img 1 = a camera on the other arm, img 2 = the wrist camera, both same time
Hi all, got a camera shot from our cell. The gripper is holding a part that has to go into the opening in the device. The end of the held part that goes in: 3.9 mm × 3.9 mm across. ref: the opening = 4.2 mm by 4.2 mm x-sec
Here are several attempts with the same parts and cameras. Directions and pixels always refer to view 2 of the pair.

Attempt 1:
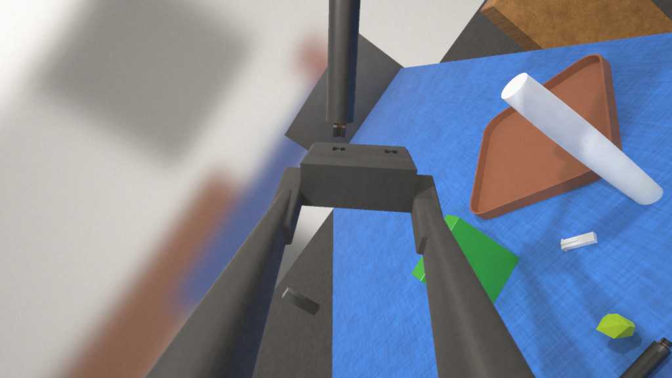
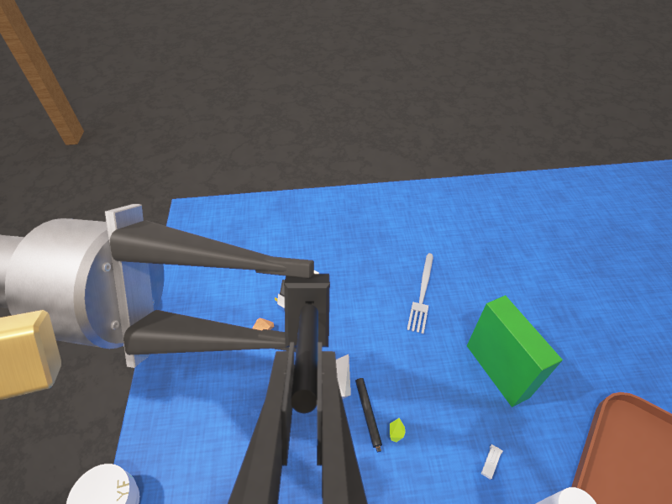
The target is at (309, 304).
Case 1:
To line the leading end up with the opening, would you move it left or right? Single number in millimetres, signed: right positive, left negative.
0.0
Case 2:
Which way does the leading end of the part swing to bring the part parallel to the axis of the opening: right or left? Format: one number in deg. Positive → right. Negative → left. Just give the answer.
0
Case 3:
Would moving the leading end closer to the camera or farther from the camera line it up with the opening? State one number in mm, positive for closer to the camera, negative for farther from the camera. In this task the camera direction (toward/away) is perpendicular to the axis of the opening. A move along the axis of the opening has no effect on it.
0.0
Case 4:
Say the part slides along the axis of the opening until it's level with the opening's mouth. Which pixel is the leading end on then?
(309, 304)
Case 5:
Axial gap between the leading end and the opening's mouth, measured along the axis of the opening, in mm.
4.3 mm

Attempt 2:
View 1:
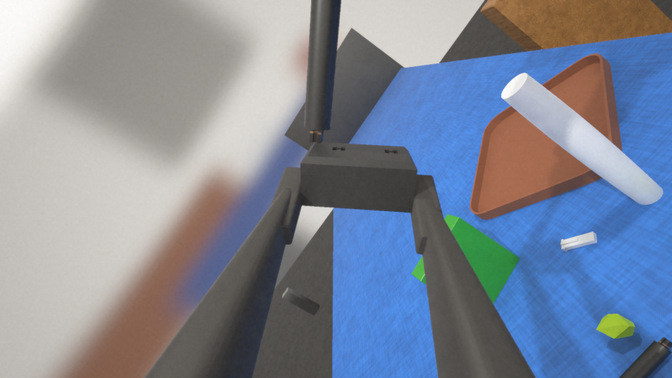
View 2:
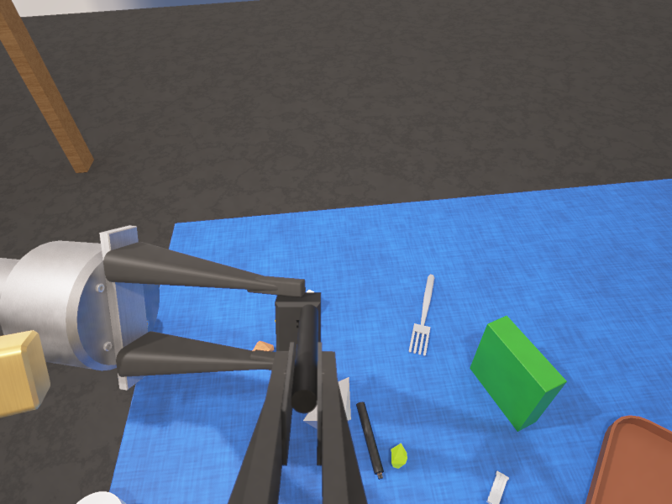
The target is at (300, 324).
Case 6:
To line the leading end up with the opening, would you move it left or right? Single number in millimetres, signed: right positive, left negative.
-3.3
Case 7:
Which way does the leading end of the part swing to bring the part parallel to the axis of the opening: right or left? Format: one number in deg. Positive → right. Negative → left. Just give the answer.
1
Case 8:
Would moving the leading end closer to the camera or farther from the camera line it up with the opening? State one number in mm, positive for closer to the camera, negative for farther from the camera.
-8.8
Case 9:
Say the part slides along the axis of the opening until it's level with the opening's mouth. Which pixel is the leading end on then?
(309, 308)
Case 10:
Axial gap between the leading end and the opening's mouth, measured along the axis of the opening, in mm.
0.9 mm
